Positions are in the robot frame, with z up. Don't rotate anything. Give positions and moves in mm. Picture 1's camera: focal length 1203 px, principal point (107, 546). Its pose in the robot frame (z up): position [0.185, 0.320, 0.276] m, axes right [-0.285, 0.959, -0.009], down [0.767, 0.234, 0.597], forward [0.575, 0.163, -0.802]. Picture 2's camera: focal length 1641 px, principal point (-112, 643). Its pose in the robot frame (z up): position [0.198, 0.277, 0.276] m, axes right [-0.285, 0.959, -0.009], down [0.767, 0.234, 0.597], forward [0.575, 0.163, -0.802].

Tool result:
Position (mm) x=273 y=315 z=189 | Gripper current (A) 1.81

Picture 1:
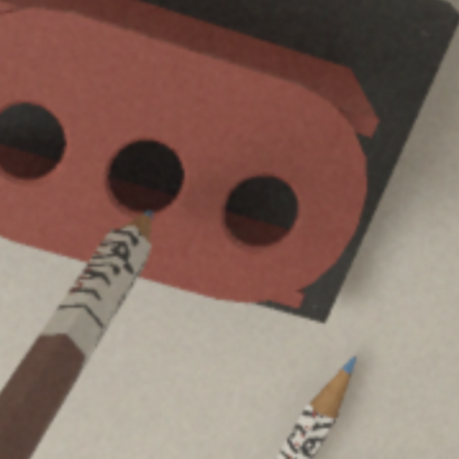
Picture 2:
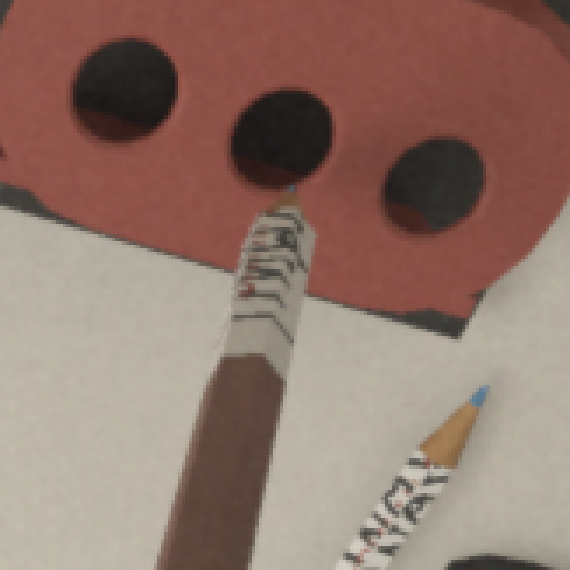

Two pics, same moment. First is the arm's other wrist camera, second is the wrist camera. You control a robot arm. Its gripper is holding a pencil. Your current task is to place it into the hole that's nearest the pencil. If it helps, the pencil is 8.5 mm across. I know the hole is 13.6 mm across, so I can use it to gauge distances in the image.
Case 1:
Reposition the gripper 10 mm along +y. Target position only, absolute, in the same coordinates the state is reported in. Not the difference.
x=273 y=325 z=189
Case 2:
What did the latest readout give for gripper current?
1.81 A
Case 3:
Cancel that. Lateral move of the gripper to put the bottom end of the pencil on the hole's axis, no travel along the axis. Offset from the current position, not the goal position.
x=-4 y=-2 z=0
